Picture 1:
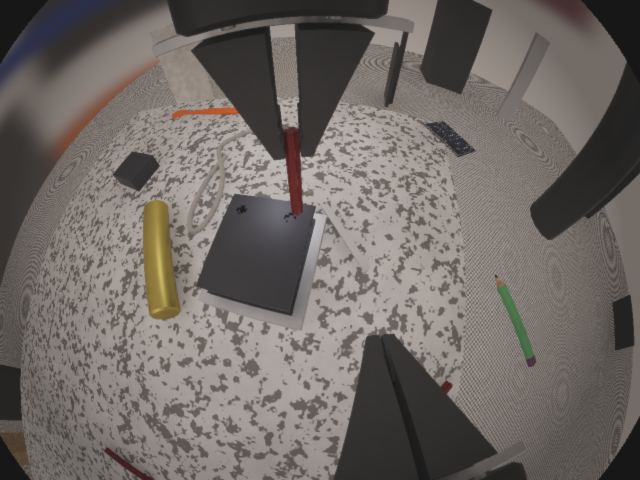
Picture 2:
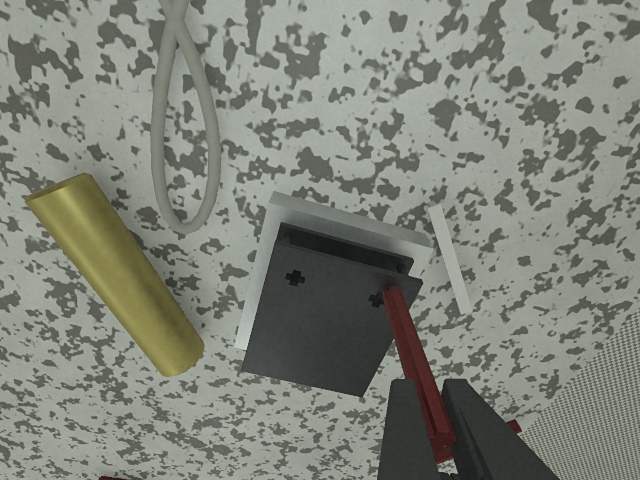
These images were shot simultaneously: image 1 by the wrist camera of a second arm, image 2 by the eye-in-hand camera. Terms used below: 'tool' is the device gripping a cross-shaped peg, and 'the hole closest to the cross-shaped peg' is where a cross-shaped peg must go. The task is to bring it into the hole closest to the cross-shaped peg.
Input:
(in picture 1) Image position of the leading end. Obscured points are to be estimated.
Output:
[297, 211]
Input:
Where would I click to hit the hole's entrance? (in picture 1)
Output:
[290, 217]
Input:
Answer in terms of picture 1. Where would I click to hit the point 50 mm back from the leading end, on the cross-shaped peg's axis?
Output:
[293, 164]
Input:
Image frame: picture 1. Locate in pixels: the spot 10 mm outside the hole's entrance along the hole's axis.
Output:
[288, 210]
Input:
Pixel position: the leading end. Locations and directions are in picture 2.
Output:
[391, 293]
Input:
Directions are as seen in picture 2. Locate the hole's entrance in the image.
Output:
[378, 299]
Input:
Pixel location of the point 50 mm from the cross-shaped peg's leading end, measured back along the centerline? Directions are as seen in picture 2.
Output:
[417, 372]
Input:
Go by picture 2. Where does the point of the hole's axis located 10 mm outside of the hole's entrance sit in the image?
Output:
[381, 313]
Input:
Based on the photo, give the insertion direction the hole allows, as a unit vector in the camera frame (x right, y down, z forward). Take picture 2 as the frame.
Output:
[0.02, -0.47, 0.88]
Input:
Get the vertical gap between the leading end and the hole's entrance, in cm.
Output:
0.10 cm
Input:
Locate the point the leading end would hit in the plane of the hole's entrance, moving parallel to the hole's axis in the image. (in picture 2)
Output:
[391, 292]
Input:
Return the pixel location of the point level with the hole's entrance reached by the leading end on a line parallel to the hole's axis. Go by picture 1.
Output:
[297, 212]
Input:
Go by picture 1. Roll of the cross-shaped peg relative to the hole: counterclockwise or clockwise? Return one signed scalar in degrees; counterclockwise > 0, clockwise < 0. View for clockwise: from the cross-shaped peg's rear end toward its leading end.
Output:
11
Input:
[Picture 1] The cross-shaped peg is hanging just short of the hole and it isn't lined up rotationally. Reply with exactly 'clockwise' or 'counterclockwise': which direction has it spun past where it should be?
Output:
counterclockwise
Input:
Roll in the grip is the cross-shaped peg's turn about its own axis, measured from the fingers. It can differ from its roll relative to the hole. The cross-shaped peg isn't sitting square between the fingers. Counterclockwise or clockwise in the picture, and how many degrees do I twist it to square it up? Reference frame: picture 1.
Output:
Counterclockwise, 8°
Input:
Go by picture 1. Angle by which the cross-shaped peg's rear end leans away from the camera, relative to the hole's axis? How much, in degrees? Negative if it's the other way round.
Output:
3
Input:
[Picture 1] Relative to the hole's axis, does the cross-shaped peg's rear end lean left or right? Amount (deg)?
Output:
Right, 1°
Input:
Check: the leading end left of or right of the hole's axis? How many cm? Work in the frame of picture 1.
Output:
Right, 0.65 cm
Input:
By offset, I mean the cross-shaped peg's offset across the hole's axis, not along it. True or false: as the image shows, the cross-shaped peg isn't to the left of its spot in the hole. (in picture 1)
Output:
True
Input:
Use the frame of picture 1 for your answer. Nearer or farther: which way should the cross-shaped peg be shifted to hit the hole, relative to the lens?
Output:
Nearer
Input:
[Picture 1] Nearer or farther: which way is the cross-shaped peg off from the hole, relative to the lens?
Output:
Farther
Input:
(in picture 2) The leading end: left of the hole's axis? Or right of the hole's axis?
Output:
Right
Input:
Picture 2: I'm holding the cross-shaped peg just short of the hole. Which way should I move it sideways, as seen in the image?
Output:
Left.
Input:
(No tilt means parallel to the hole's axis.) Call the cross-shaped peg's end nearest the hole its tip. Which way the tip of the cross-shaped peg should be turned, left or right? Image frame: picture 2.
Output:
It should be turned to the right.
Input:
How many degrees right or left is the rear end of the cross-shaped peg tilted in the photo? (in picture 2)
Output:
2° right.
